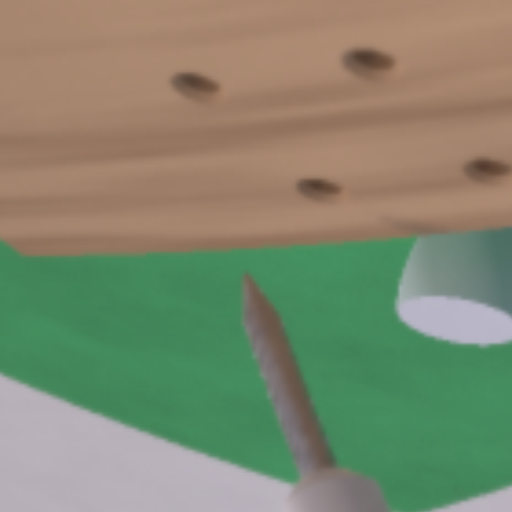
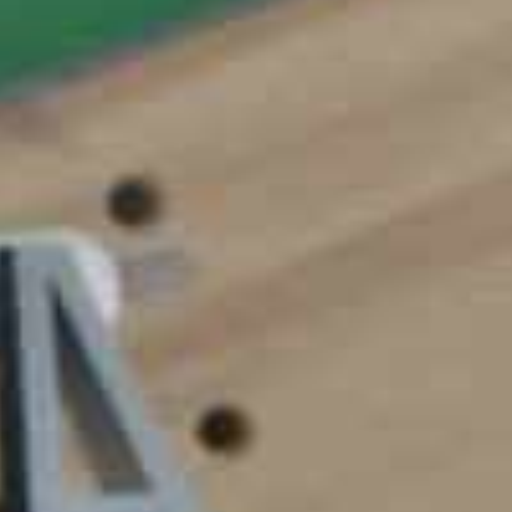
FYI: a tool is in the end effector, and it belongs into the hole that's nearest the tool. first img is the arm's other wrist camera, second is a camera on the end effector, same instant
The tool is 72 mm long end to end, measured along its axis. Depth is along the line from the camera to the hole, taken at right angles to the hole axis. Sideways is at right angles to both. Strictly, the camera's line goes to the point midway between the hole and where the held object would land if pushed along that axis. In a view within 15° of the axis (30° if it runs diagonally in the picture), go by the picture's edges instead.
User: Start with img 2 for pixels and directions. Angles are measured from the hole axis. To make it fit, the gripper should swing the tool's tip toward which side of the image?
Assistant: Left

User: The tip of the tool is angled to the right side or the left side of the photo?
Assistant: It is angled to the right side.

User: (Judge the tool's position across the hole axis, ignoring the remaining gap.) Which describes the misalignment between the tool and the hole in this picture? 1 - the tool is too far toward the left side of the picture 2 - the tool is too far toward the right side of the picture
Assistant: 2

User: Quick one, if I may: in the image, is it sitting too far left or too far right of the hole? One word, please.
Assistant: right

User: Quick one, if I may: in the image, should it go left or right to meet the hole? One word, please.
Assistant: left

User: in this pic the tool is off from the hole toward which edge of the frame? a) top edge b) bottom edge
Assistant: b

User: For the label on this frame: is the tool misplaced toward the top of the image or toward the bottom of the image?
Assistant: Bottom
